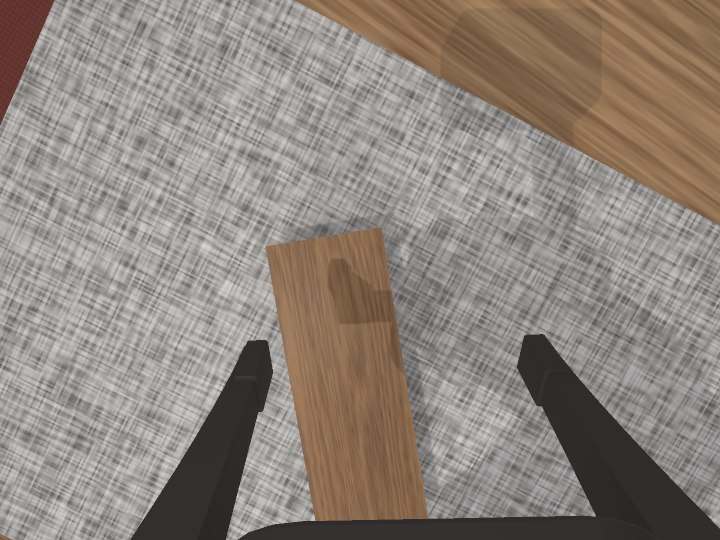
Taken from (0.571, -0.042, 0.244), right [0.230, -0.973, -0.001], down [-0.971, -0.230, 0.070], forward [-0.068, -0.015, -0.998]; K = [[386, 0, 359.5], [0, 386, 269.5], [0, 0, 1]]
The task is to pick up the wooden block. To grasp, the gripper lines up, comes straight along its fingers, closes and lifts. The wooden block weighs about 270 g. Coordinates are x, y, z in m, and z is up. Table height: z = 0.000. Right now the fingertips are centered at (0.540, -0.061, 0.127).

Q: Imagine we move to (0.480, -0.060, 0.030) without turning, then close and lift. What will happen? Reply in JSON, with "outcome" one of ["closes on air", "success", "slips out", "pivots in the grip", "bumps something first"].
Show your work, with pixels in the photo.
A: Open fingertips: (286, 408) and (421, 405)
Their height above the table: 0.030 m
Way in: clear.
The fingers overlap it by 0.015 m from their tips.
Width at the pads: 0.063 m
Once gripped, the pads press on it about 10° from head-on.
Weight: about 270 g
Center of mass: (351, 383)
The pads can hold that.
Answer: {"outcome": "success"}

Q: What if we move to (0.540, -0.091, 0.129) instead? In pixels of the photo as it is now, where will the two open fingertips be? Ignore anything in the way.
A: (365, 380) and (617, 375)

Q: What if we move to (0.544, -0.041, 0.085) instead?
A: (251, 307) and (435, 303)
